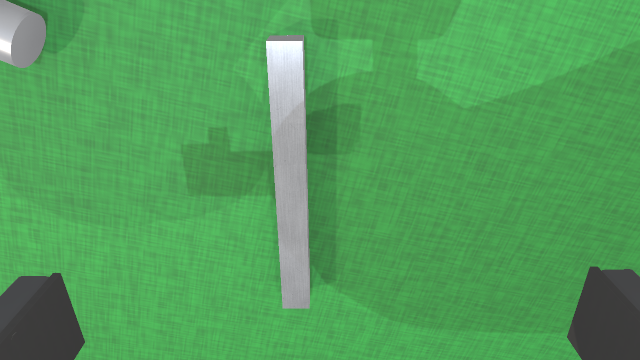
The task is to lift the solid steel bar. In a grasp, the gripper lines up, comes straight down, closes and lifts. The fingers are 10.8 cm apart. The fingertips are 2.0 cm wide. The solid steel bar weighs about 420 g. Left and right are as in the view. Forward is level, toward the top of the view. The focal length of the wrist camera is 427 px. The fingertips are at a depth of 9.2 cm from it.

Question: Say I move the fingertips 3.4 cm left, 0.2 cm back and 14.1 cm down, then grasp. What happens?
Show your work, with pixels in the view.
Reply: Open fingertips: (150, 115) and (360, 112)
Their height above the table: 1.4 cm
Way in: clear.
The fingers overlap it by 0.5 cm from their tips.
Width at the pads: 1.9 cm
Once gripped, the pads press on it head-on.
Weight: about 420 g
Center of mass: (292, 187), 4.5 cm horizontally from the middle of where it's gripped
The pads can hold that.
Answer: It's held firmly, and lifts cleanly.

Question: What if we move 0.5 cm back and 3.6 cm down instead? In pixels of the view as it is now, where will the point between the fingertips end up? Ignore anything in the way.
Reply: (323, 231)
